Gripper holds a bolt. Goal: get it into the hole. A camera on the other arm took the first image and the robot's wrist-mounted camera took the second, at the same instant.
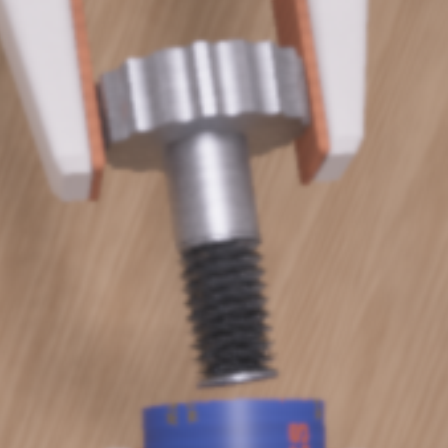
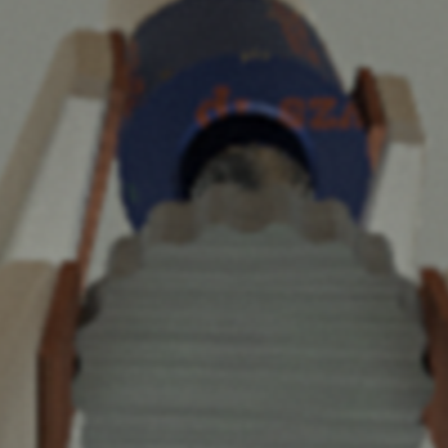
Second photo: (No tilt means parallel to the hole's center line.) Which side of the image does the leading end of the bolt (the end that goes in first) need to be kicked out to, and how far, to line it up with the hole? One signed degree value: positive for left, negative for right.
6°
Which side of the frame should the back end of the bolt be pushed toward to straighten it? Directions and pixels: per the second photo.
Right
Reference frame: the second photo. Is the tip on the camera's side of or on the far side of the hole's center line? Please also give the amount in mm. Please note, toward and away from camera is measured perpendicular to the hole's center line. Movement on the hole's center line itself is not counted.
2 mm to the far side
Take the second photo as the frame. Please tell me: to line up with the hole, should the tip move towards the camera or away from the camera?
Towards
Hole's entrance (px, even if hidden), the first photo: (232, 405)
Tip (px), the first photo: (237, 383)
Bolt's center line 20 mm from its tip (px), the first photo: (217, 235)
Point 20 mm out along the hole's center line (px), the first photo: (226, 258)
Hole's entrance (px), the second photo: (245, 175)
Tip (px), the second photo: (253, 200)
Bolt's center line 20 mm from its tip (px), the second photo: (252, 283)
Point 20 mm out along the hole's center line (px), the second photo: (267, 253)
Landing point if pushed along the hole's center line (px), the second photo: (250, 189)
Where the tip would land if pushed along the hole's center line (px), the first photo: (238, 404)
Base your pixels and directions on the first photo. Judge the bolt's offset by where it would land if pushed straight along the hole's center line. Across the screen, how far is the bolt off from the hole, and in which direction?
1 mm to the right
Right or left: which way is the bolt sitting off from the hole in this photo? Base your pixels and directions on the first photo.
right
